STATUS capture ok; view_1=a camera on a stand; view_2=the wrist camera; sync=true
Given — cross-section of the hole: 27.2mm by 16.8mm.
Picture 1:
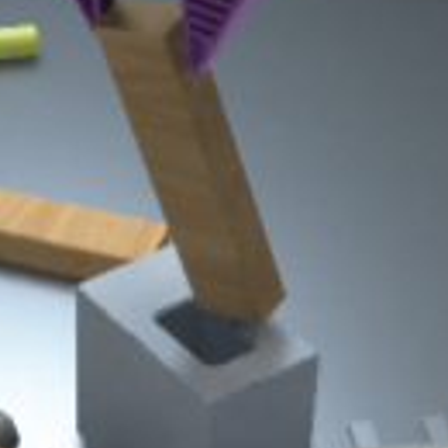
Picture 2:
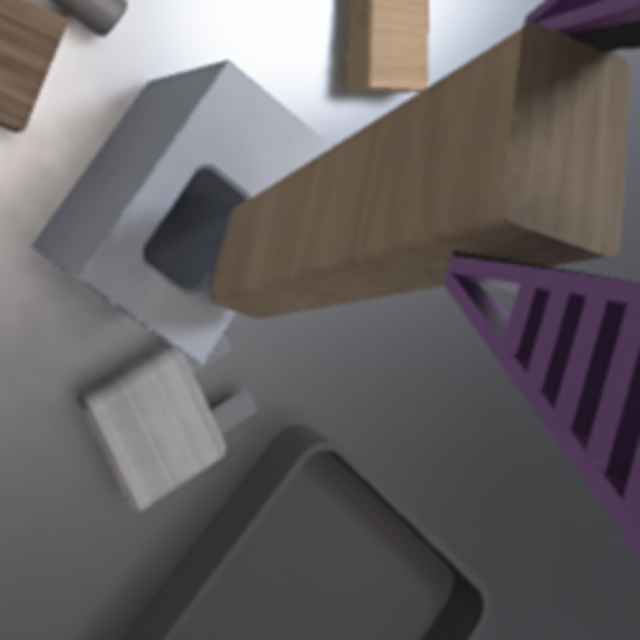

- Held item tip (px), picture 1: (240, 300)
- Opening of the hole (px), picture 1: (204, 330)
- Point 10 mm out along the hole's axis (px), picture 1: (205, 302)
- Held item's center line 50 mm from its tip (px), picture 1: (192, 160)
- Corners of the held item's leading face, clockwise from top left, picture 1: (221, 276), (288, 294), (261, 325), (194, 306)
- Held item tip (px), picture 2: (247, 262)
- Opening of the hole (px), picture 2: (198, 229)
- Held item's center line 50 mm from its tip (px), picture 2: (352, 220)
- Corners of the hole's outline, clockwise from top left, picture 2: (203, 161), (254, 202), (193, 297), (139, 257)
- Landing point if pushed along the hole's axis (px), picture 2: (237, 259)
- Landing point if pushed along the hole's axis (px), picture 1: (240, 314)

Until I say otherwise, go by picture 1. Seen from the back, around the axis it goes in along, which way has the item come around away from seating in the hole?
Counterclockwise

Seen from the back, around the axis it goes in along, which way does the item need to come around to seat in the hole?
Clockwise

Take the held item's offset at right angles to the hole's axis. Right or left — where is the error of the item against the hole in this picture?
Right

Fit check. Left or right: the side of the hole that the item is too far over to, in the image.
Right

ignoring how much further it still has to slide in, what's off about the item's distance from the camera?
it's too far

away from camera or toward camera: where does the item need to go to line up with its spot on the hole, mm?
toward camera, 8.1 mm

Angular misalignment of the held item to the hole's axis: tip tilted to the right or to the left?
Right

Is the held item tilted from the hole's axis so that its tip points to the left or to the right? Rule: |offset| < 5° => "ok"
Right

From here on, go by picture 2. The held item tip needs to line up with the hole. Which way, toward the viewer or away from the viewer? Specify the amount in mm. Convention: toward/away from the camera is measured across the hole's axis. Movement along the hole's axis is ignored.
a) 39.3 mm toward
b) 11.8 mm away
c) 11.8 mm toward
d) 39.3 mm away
c

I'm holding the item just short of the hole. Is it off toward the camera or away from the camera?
It's off away from the camera.
